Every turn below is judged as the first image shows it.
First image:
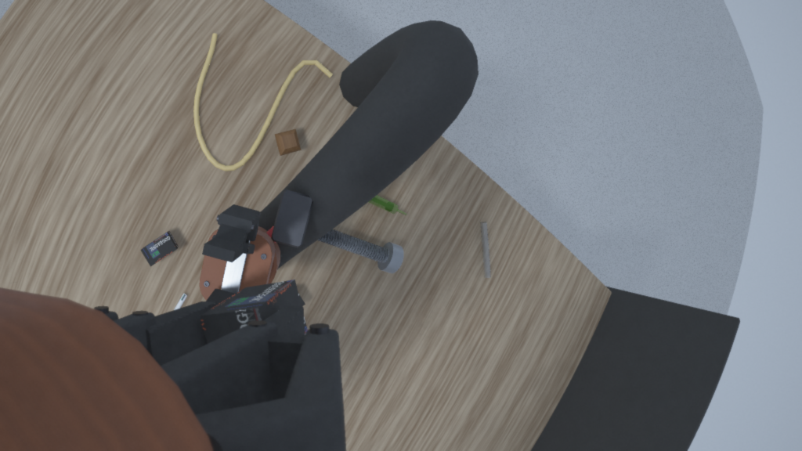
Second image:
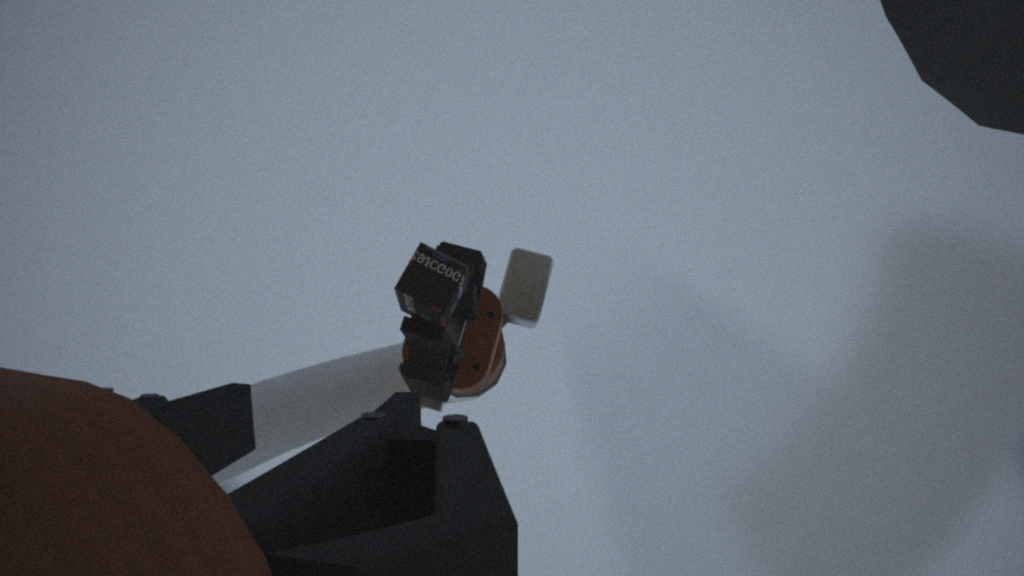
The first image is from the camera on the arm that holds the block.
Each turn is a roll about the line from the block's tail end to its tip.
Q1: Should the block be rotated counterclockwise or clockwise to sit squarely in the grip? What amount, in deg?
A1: clockwise, 11 degrees
